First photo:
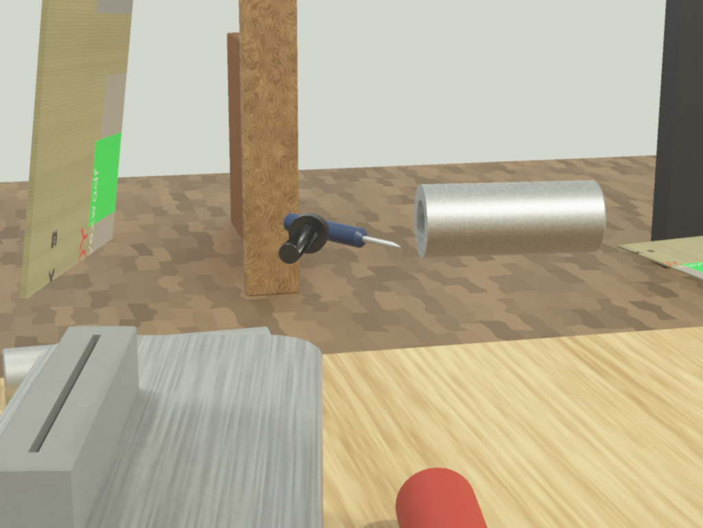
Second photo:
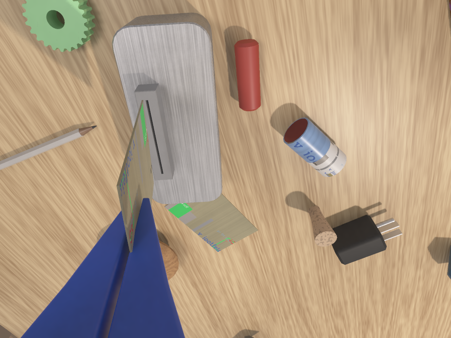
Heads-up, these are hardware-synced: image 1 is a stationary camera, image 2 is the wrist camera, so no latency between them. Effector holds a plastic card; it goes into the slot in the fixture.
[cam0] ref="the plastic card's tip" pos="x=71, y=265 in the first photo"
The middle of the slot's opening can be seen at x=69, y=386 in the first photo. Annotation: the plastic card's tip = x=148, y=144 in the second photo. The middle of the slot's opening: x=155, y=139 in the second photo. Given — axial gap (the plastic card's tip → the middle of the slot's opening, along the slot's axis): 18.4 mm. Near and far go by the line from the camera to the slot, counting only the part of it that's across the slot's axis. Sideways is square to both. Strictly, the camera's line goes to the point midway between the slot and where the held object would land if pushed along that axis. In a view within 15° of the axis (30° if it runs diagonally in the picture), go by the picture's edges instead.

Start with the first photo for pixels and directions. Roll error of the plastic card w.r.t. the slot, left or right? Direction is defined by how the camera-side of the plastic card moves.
Left
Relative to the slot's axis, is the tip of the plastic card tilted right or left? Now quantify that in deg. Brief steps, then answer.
Tip at x=71, y=265
30 mm back along its center line: x=86, y=82
If it were straight, that would be at x=61, y=81
The difference has a component of 25.1 px right
At about 6.43 px/mm, that's 25.1 / 6.43 = 3.9 mm
Its back end leans asin(3.9 / 30) = 7° that way, so its tip points left
So: Left, 7 degrees
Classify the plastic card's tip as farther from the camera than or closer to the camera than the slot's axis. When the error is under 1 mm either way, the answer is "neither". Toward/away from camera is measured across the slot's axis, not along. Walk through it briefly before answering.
The first photo: tip at x=71, y=265, slot at x=69, y=386
The second photo: tip at x=148, y=144, slot at x=155, y=139
Let g be the gap along the axis, d the offset away from the first photo's camera, and s the offset to the right in the first photo
s ≈ 1.5 mm
In the first photo it looks 19.6 mm out along the axis: 0.94 g + 0.34 d = 19.6
In the second photo it looks 4.0 mm out along the axis: 0.51 g - 0.68 d - 0.52 s = 4.0
Solving: g = 18.4 mm, d = 6.8 mm
So: Farther
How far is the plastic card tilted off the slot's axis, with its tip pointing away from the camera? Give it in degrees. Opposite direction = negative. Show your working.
If it were straight, the plastic card would be seen about 76° from end-on
It's seen about 78° from end-on
Its back end leans 78 - 76 = 2° farther from the camera, so its tip points closer to the camera
So: -2
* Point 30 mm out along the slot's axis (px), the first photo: x=58, y=205
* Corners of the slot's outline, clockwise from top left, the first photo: x=92, y=336, x=100, y=336, x=39, y=450, x=28, y=450
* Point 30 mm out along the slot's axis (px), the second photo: x=146, y=165
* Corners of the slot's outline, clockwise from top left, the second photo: x=145, y=101, x=148, y=101, x=163, y=172, x=161, y=172
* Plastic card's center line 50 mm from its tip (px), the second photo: x=140, y=192
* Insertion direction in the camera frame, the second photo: [-0.03, -0.57, 0.82]
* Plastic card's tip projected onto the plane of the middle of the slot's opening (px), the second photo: x=153, y=130
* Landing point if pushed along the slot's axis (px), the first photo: x=77, y=372
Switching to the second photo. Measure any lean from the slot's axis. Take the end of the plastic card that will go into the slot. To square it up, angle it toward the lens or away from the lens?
Toward the lens
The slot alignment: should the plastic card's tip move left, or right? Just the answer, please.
Right
